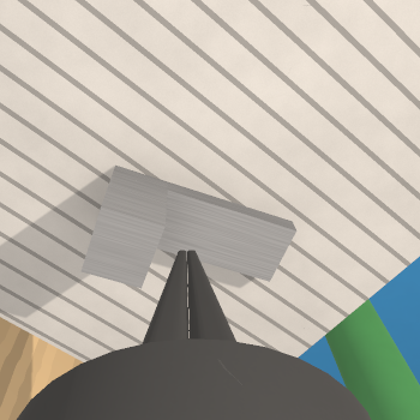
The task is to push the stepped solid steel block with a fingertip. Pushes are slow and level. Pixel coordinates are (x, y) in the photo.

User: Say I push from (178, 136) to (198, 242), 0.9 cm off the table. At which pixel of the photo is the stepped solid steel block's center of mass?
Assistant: (162, 227)

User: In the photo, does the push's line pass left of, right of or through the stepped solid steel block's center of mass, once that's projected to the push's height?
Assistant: Right of it

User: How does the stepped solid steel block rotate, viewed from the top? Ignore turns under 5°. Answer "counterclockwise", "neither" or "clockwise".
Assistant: clockwise
